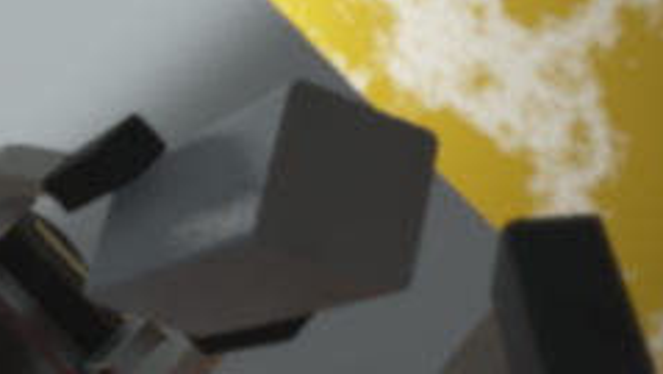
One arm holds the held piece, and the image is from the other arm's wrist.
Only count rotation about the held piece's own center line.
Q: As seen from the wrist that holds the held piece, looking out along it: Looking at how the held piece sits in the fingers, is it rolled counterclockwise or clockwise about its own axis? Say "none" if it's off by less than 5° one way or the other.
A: Clockwise
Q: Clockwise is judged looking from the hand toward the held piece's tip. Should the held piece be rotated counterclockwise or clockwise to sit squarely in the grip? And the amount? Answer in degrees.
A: Counterclockwise, 27°
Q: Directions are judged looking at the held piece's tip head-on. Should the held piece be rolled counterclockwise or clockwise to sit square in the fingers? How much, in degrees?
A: Clockwise, 27°
